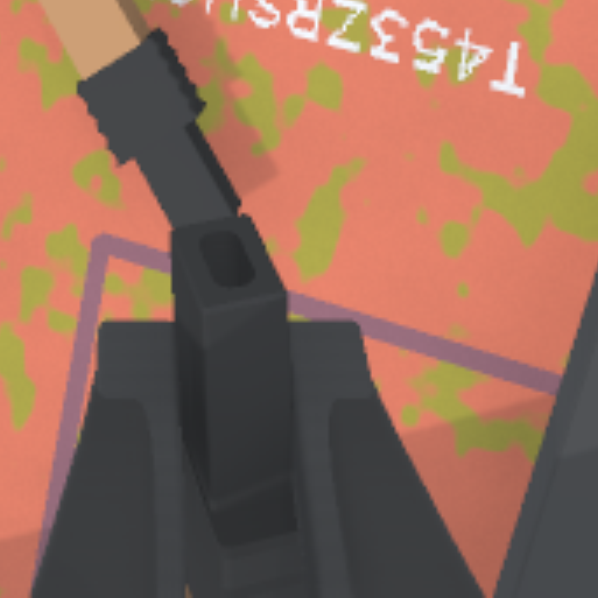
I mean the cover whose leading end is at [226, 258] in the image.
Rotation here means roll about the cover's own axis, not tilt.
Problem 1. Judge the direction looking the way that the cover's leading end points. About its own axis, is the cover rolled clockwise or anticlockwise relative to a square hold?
Clockwise
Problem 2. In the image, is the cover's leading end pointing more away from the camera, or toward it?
Toward
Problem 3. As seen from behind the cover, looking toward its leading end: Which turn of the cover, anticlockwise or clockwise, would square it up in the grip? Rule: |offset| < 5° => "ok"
Anticlockwise
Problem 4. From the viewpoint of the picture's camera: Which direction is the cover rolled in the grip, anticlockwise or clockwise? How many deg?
13° anticlockwise
